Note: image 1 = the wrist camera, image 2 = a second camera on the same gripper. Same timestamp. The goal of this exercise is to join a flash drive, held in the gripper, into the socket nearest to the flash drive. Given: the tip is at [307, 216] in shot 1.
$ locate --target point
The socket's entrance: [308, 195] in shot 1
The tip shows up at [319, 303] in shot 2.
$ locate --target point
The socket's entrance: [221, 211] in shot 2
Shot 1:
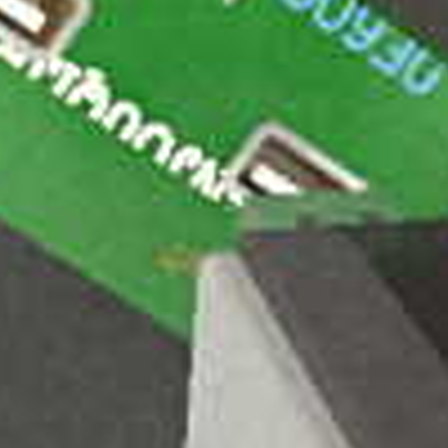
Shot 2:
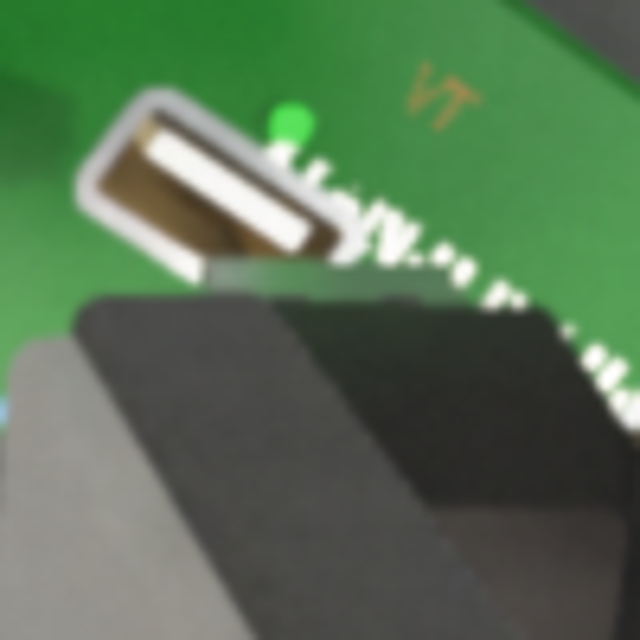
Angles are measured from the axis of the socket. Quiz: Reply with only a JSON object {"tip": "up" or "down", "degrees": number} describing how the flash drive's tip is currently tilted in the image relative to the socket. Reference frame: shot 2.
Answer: {"tip": "down", "degrees": 2}
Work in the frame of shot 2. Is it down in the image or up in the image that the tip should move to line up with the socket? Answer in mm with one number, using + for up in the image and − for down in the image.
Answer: +1.7
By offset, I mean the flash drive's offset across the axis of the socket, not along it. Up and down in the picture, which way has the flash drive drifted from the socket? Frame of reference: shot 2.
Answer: Down
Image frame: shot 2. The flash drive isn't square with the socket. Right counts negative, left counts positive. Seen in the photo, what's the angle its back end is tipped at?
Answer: 7°
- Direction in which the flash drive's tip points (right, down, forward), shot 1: [-0.28, -0.17, 0.95]
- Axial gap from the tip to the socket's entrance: 8.5 mm
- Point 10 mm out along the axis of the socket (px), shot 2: [280, 287]
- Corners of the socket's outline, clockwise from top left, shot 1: [269, 132], [382, 209], [346, 257], [232, 181]
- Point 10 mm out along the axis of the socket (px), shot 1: [341, 241]
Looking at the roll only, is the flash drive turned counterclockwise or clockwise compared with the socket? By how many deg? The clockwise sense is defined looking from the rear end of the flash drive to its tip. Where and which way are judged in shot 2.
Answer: Counterclockwise, 33 deg
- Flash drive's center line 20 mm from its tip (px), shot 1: [415, 328]
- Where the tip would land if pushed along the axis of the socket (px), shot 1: [280, 178]
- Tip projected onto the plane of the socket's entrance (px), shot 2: [268, 239]
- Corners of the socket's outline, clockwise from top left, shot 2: [155, 103], [350, 233], [286, 316], [90, 188]
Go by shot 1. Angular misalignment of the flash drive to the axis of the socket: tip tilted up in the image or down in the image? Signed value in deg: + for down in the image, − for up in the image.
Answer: -2
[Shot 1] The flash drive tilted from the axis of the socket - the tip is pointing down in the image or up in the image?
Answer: Up
